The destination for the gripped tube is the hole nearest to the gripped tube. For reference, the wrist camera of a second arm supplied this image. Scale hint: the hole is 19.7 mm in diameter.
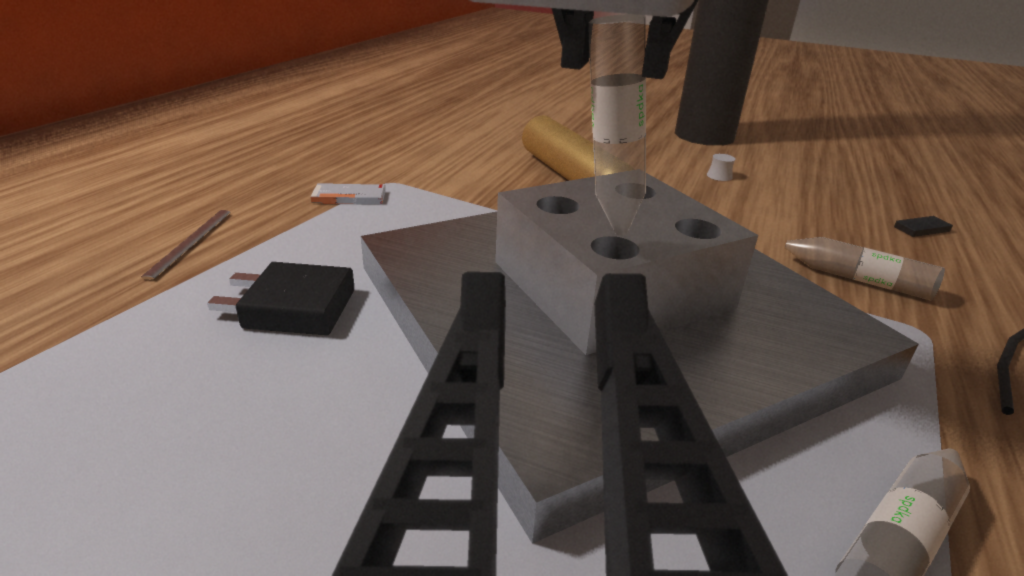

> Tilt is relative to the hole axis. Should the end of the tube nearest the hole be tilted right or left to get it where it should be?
left
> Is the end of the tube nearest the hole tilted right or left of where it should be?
right
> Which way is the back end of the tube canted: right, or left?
It's canted left.
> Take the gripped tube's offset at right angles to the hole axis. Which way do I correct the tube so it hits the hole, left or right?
left
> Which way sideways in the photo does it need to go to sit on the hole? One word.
left
